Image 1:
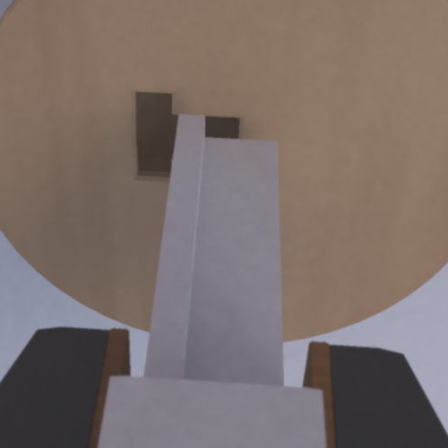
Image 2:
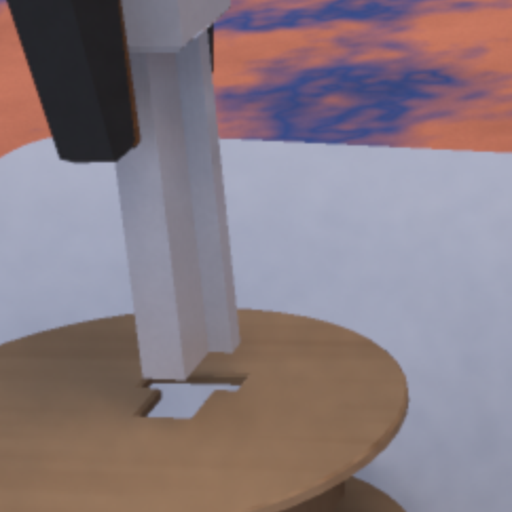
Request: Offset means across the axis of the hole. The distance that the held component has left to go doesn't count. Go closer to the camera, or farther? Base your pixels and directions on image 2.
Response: Farther.
